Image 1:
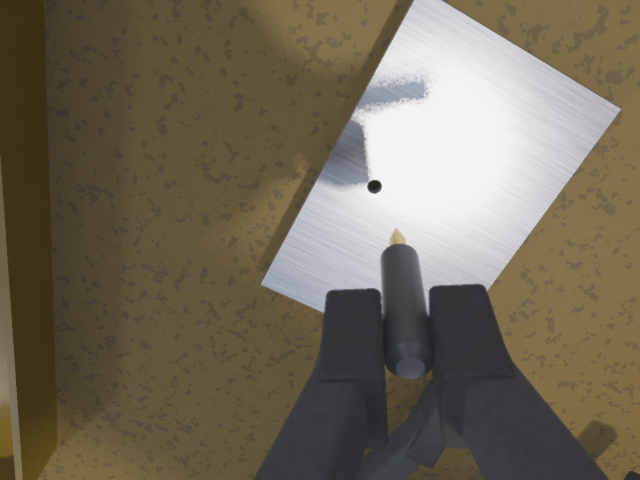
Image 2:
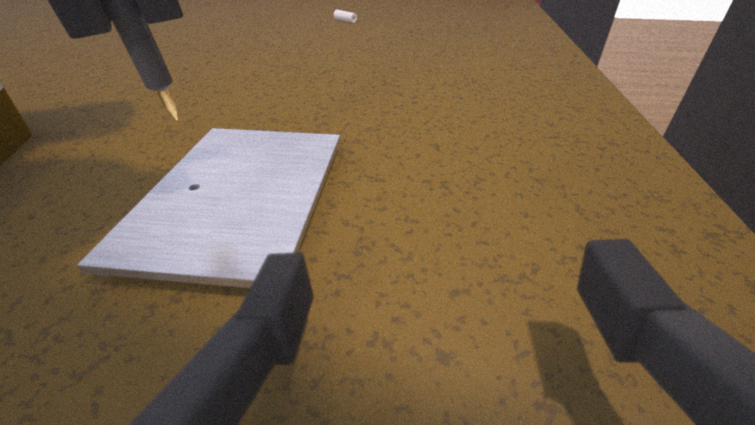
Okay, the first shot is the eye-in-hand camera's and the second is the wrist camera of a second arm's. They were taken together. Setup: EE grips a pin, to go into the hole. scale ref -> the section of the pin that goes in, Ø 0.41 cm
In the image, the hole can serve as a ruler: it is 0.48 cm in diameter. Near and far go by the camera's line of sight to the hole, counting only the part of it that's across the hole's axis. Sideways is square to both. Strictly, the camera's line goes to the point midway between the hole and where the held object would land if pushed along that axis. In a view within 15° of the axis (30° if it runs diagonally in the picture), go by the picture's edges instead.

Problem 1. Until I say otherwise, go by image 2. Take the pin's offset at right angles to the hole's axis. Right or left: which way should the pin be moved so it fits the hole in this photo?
left

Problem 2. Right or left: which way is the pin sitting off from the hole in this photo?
right

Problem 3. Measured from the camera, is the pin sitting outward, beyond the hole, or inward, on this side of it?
Inward

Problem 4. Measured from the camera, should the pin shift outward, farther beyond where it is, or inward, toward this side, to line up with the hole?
Outward

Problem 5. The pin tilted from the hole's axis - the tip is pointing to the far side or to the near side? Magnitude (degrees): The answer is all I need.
6° to the far side

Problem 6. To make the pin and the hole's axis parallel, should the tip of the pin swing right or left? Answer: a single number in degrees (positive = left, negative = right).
6

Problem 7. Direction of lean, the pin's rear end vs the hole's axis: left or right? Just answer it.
Left
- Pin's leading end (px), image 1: (396, 228)
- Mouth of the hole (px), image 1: (374, 186)
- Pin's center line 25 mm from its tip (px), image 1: (401, 283)
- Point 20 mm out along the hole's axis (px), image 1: (382, 208)
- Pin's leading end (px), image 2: (176, 120)
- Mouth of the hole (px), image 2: (194, 187)
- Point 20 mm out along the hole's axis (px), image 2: (179, 145)
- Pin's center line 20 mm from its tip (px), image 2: (152, 69)
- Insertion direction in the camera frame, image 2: [0.00, 0.78, 0.62]
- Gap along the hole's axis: 31.3 mm
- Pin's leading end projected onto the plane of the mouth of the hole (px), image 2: (200, 187)
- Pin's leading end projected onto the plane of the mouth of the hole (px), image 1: (382, 191)
